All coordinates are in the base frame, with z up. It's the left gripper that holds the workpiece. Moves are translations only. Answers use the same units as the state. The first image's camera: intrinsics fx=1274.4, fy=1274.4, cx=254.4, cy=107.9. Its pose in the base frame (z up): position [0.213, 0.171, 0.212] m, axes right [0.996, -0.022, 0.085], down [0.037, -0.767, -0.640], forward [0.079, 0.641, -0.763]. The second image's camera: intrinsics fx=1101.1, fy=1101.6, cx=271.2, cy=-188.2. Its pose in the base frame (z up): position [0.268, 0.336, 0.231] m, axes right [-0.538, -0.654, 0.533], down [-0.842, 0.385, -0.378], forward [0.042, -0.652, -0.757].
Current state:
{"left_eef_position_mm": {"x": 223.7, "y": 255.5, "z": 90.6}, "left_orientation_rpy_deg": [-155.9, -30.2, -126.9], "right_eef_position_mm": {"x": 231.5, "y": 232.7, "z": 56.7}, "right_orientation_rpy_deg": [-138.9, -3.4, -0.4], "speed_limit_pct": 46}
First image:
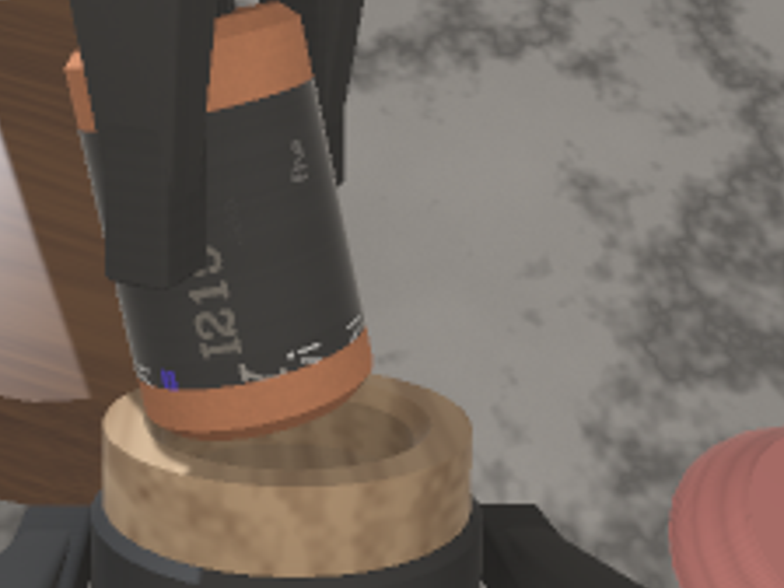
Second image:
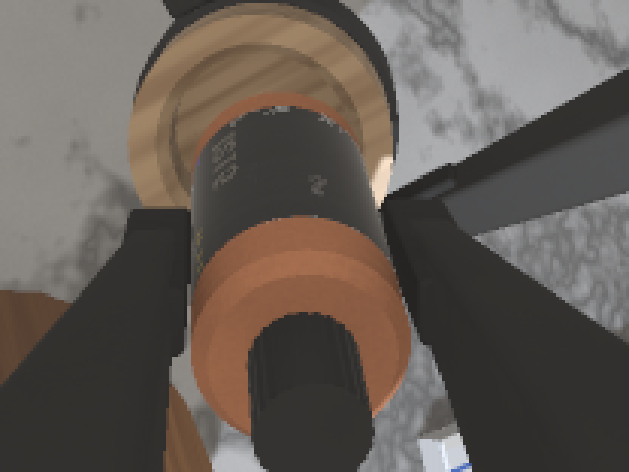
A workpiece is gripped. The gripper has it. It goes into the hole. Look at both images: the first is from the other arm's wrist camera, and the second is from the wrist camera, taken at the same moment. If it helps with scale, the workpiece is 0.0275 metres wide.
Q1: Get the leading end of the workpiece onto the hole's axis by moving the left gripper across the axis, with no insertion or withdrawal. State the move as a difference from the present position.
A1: {"x": 3.1, "y": 1.2, "z": -1.0}
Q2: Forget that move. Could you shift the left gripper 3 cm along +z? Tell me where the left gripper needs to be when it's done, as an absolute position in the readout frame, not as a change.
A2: {"x": 223.7, "y": 255.5, "z": 120.6}
